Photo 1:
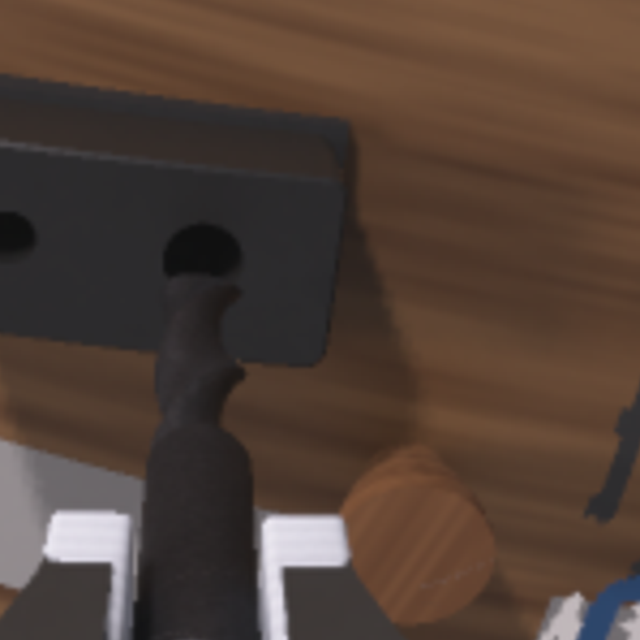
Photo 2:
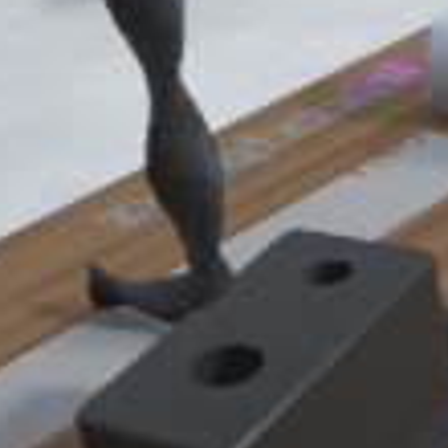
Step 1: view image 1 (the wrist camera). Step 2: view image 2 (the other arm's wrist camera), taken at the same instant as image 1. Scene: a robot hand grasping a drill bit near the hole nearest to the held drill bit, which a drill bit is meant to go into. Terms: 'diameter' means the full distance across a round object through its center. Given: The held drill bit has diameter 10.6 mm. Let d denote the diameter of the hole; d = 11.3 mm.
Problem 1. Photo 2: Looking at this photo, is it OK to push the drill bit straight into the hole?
Yes. It's lined up and straight, so slide it straight in.
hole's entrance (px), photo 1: [202, 261]
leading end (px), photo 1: [201, 291]
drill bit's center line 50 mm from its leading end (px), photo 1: [199, 461]
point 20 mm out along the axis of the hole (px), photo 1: [202, 313]
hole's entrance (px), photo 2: [226, 365]
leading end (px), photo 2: [211, 291]
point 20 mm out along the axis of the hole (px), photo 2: [199, 245]
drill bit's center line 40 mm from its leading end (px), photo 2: [152, 32]
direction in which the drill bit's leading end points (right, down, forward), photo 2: [0.20, 0.89, 0.40]
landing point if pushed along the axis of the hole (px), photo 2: [228, 365]
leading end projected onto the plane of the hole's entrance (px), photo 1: [202, 259]
